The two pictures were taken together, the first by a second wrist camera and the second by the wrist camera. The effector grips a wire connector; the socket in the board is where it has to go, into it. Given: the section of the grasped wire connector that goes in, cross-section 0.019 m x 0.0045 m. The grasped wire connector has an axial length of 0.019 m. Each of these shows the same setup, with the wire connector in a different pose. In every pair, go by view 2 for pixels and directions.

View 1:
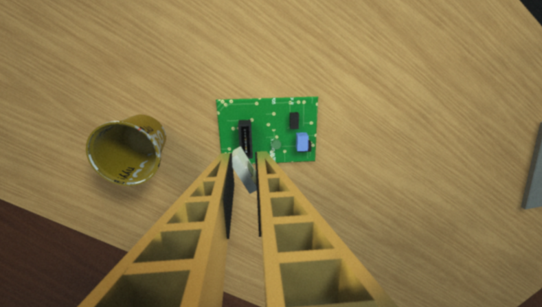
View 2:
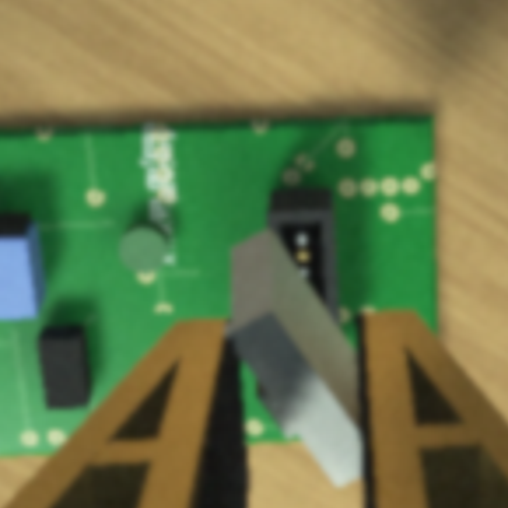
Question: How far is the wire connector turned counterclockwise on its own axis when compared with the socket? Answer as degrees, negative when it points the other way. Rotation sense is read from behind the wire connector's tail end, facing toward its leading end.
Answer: 28

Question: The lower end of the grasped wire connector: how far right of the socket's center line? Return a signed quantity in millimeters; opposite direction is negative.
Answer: -0.7

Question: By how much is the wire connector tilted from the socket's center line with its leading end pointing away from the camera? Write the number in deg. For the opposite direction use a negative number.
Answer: -7

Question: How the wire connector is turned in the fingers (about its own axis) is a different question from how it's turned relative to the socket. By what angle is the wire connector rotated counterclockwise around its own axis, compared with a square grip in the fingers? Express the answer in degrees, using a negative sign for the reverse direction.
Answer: 28

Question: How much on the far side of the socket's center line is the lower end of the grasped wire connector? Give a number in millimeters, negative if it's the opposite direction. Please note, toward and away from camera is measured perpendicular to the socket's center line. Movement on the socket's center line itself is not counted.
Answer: -6.1

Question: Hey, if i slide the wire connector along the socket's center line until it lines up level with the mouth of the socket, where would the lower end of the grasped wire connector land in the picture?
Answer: [300, 251]

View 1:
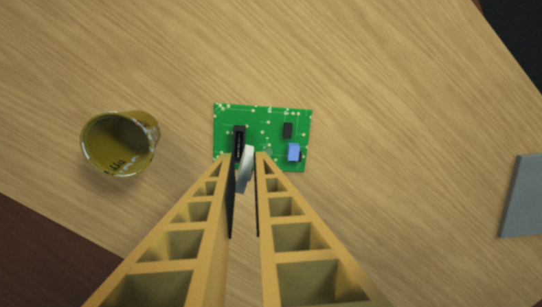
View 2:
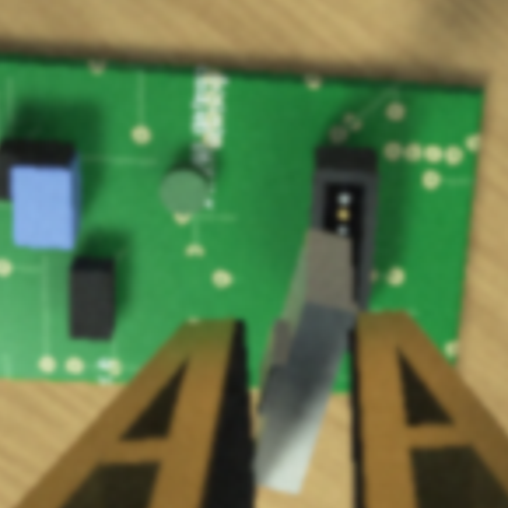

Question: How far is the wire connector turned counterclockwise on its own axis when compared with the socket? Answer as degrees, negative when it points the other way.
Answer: -13

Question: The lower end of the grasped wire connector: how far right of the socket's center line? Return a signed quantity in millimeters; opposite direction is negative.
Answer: -4.0

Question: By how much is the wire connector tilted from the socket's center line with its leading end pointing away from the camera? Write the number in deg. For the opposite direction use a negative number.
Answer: 0

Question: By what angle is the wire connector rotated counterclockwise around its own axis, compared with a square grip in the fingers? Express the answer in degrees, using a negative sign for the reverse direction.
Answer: -19

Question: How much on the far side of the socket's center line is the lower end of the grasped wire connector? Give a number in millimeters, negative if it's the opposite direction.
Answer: -2.2

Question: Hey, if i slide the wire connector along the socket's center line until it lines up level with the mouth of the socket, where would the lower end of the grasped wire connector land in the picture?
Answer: [307, 241]
